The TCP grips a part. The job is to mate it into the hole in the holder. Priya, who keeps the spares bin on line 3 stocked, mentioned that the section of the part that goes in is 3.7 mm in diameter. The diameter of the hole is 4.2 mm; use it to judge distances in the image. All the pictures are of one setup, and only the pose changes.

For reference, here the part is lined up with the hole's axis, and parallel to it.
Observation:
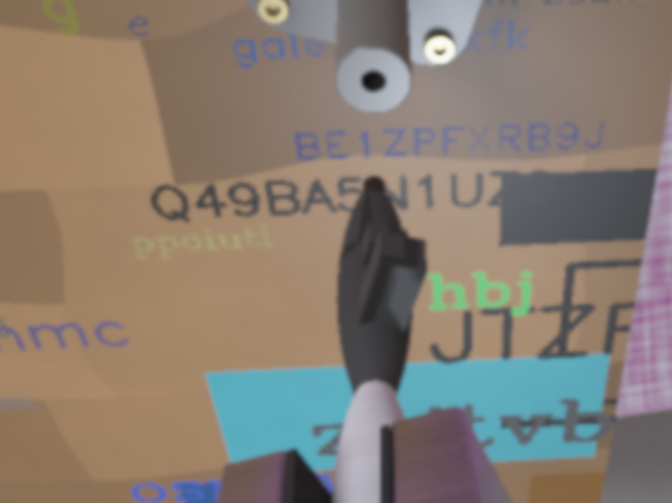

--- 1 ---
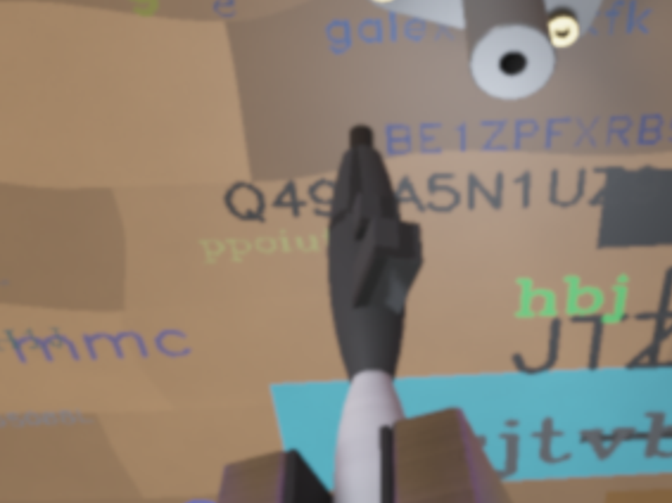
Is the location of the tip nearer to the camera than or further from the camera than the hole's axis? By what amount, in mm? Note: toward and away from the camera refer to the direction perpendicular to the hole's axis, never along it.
Further, 2.4 mm

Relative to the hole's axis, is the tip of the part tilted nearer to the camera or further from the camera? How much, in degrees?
Nearer, 11°

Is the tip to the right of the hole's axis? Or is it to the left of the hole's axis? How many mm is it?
Left, 23.6 mm

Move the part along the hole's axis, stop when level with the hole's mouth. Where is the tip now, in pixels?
[361, 88]

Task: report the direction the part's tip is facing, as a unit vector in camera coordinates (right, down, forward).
[-0.08, -0.85, 0.51]

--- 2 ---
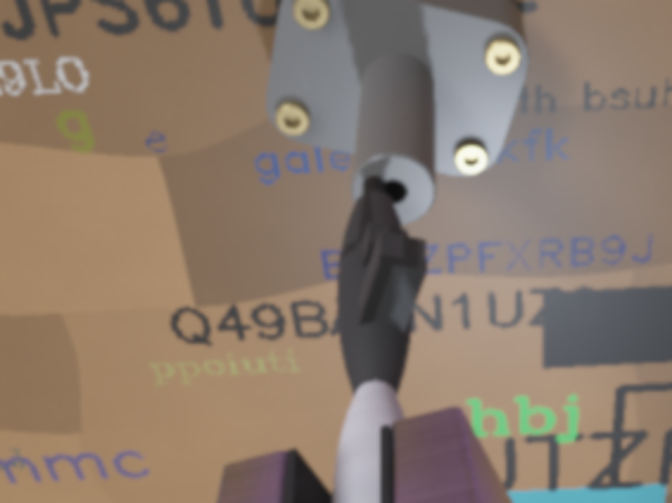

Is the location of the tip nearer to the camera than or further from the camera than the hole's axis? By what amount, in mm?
Nearer, 1.8 mm

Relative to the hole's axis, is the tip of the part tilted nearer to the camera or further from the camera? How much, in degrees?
Nearer, 6°

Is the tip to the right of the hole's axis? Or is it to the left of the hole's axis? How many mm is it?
Left, 3.1 mm

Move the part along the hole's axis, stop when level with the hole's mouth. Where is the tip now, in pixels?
[374, 180]

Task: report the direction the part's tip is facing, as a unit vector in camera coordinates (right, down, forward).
[-0.06, -0.75, 0.66]

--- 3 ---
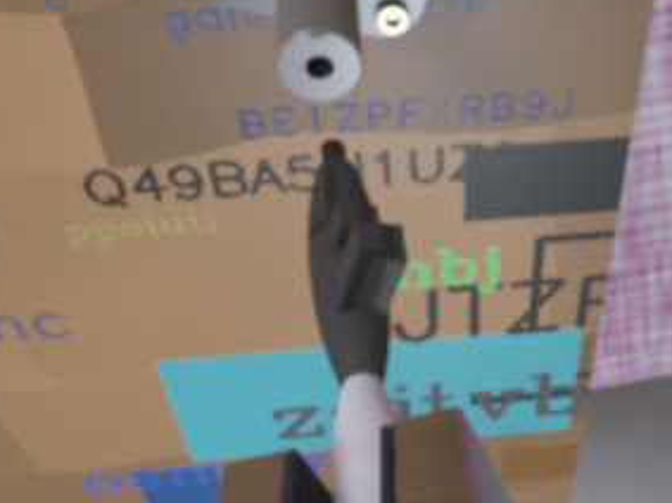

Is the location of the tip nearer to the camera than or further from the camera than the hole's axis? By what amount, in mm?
Further, 3.5 mm

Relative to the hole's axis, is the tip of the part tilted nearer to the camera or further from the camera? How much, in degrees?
Nearer, 4°

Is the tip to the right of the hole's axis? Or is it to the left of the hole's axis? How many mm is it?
Right, 1.5 mm

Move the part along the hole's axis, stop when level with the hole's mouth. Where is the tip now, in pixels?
[329, 86]

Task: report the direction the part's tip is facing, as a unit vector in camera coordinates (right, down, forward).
[-0.16, -0.82, 0.54]

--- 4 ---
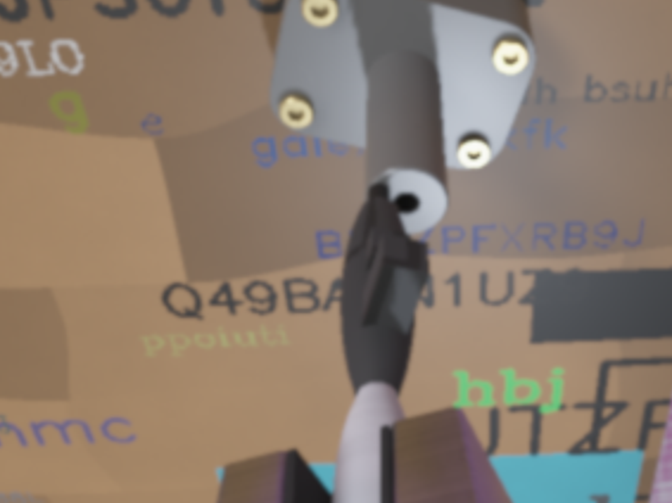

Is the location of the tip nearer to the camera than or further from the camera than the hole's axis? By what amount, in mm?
Nearer, 2.6 mm

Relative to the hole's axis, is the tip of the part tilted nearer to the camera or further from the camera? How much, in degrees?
0°

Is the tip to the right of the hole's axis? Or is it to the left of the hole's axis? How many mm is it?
Left, 4.3 mm

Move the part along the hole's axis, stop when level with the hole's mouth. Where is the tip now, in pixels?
[379, 190]

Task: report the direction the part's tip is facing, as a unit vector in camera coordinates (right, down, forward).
[-0.05, -0.73, 0.68]

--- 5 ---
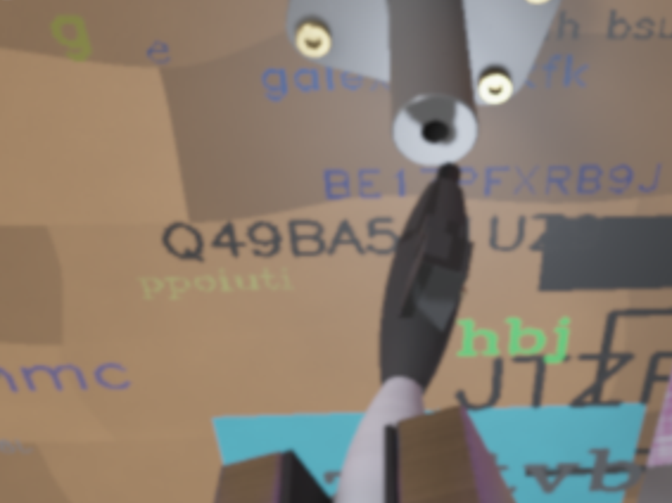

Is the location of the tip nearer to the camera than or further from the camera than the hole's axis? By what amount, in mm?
Further, 4.1 mm

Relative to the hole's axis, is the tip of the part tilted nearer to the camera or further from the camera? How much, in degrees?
Nearer, 2°

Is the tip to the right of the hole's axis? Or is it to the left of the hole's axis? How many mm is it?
Right, 1.7 mm

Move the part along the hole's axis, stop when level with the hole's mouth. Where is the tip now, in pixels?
[448, 152]

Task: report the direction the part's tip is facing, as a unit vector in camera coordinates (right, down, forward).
[0.13, -0.77, 0.62]

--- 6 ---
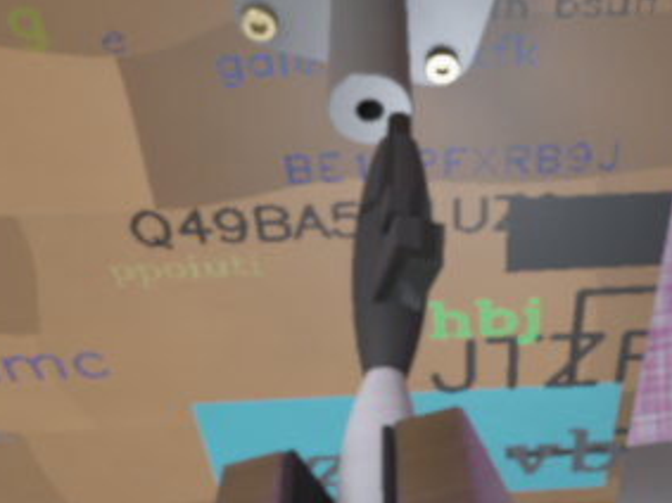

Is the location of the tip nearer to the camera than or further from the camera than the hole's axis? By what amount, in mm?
Nearer, 5.8 mm

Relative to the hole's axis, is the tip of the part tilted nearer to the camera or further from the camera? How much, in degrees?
Nearer, 13°

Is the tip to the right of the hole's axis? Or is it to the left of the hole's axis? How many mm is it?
Right, 4.5 mm

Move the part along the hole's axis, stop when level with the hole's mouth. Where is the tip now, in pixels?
[398, 78]

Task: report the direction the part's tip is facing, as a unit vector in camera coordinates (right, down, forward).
[0.01, -0.88, 0.48]

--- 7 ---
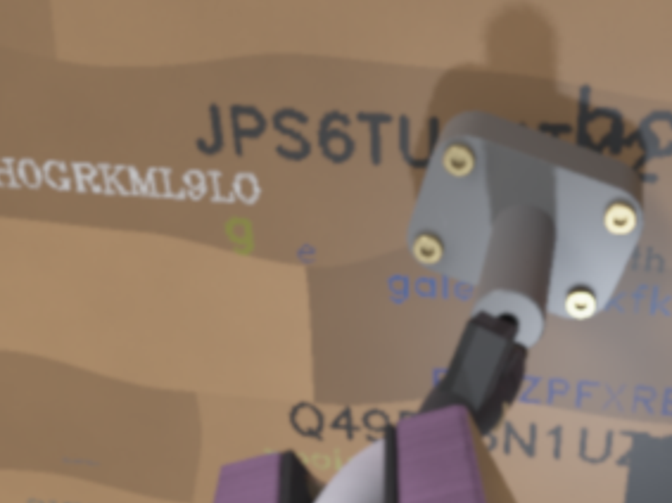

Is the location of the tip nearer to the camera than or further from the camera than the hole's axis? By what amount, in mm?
Nearer, 2.2 mm

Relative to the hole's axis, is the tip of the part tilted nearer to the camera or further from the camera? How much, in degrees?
Further, 14°

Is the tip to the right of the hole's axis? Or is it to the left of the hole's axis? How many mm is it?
Right, 2.8 mm

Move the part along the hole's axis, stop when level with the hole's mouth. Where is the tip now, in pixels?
[524, 315]

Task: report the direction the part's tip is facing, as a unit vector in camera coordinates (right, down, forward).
[0.33, -0.29, 0.90]
